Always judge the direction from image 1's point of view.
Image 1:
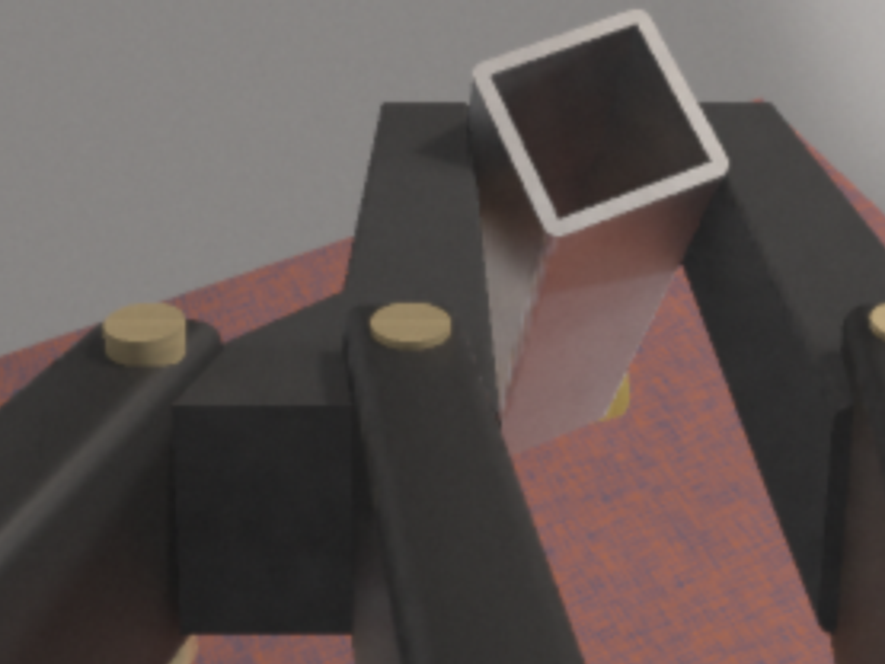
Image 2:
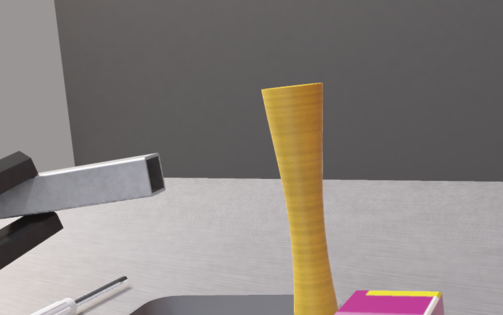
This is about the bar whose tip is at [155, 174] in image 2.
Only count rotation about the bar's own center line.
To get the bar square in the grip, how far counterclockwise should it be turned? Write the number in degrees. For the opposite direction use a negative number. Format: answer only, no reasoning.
-22
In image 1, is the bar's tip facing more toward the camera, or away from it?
Away
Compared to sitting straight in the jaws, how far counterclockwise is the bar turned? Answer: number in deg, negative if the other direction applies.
22
